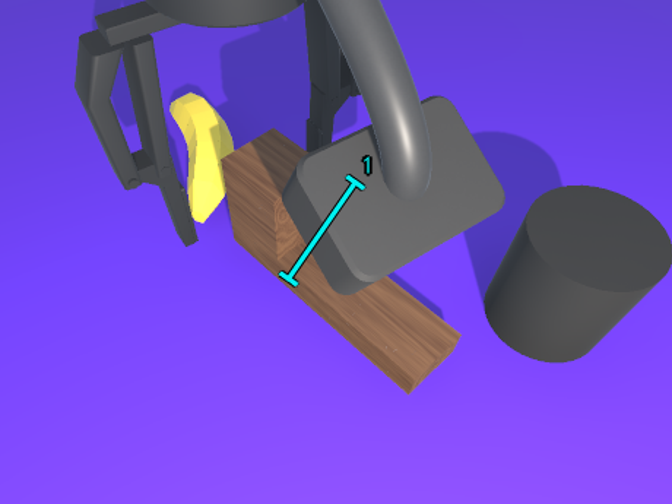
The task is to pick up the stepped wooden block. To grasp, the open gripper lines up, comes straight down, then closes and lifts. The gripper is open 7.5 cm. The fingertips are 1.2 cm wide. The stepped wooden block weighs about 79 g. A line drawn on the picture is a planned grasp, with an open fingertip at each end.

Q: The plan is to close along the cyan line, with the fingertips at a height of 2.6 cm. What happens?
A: It slips out as the fingers close.
